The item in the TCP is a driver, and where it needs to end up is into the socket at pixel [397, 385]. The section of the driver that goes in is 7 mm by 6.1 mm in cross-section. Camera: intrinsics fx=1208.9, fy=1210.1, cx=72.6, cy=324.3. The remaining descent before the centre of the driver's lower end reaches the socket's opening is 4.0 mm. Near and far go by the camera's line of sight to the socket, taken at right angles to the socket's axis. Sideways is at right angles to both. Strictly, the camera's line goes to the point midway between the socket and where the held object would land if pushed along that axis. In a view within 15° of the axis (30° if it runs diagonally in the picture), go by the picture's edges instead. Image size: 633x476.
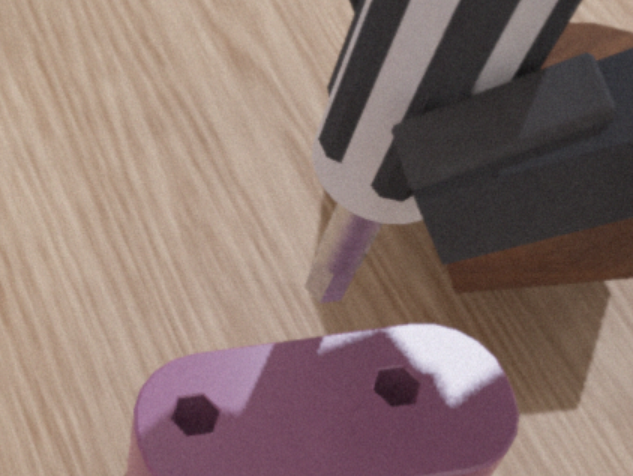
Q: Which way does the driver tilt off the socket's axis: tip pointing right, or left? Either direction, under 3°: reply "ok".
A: left
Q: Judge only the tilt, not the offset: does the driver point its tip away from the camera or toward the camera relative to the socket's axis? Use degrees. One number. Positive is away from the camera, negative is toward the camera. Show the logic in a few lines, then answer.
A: If it were straight, the driver would be seen about 37° from end-on
It's seen about 31° from end-on
Its tail end leans 37 - 31 = 6° toward the camera, so its tip points away from the camera
So: 6
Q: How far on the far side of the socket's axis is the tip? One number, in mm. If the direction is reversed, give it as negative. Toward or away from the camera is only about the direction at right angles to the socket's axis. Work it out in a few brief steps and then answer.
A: Tip at (324, 286), socket at (397, 385)
Gap along the axis ≈ 4.0 mm
Pushed straight in, it lands at (320, 300)
Its miss has a component of 52.7 px away from the camera
Scale that way ≈ 5.16 px/mm
Offset = 52.7 / 5.16 = 10.2 mm
So: 10.2
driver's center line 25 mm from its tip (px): (364, 203)
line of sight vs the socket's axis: 34°
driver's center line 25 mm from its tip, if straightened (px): (358, 185)
